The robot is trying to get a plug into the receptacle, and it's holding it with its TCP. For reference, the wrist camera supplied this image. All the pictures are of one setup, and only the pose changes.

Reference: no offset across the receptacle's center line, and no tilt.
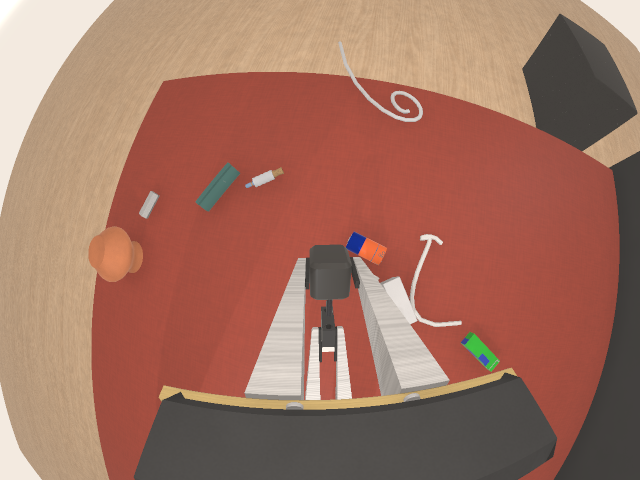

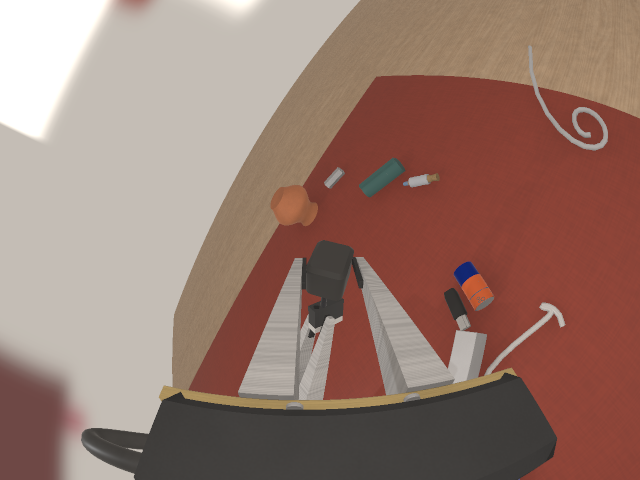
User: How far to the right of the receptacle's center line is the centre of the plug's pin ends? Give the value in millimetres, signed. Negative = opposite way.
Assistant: 0.4
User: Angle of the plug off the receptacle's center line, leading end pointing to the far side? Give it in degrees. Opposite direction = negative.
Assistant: 18
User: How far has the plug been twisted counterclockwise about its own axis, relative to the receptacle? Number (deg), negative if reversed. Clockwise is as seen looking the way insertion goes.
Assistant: 38
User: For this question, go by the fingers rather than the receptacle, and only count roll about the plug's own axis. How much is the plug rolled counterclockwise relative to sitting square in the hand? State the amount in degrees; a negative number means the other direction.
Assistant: -19
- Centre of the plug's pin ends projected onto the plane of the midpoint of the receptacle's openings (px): x=326, y=304
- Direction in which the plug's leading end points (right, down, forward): [-0.04, 0.74, 0.67]

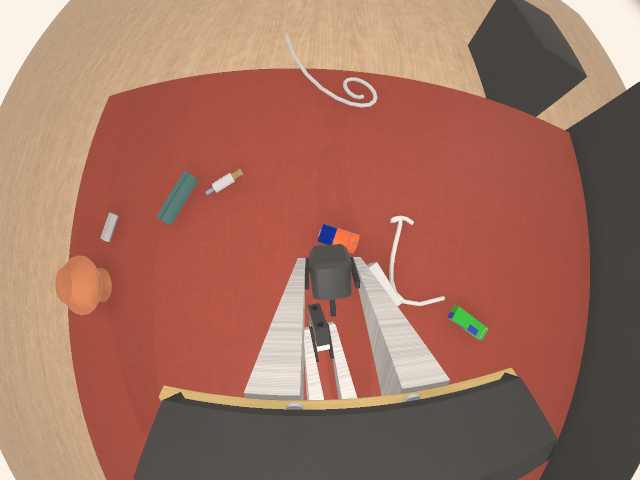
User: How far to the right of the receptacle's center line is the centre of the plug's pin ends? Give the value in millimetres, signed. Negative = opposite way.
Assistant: 11.4
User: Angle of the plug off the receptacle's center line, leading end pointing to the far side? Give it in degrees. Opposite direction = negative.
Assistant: -2
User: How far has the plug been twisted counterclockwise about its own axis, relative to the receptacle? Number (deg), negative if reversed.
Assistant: -11
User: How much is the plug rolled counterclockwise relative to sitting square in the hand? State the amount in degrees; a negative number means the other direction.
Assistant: 0
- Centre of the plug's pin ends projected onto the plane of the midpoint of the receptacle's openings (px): x=332, y=310
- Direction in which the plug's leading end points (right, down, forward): [0.07, 0.92, 0.39]

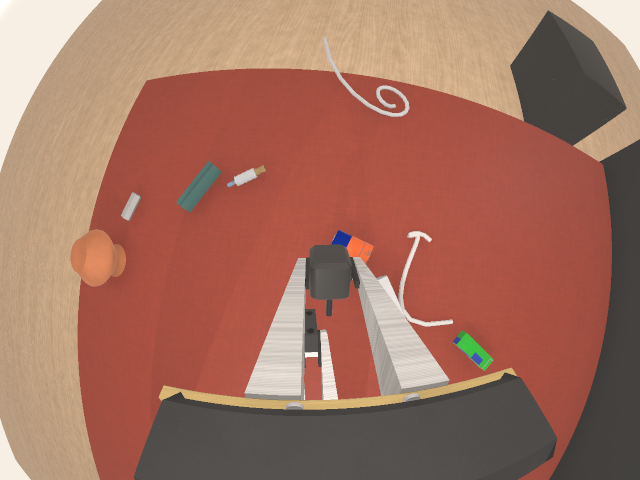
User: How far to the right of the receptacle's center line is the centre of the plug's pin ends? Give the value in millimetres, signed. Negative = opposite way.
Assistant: 13.1
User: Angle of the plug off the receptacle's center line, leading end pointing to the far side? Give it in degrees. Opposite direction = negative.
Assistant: 0
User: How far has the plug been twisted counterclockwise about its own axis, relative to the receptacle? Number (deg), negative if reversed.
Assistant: -3
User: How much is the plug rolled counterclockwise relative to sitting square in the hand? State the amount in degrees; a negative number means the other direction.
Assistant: 0
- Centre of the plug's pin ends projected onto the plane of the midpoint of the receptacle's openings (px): x=328, y=312
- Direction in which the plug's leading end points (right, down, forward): [-0.01, 0.91, 0.41]

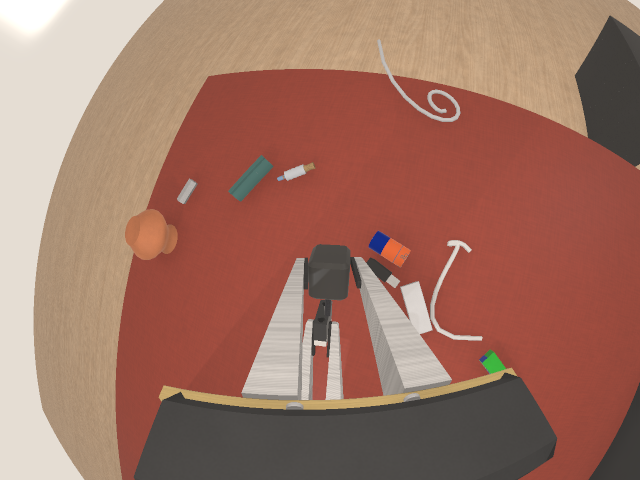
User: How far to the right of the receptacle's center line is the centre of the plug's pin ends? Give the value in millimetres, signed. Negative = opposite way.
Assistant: 3.9
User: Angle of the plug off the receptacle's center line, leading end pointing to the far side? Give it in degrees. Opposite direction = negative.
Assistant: 0
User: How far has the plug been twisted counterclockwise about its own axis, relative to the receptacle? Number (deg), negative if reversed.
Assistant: 3
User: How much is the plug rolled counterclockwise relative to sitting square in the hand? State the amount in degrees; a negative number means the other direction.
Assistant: -9
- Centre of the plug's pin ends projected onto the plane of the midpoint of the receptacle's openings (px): x=328, y=311
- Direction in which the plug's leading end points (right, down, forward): [-0.01, 0.91, 0.41]
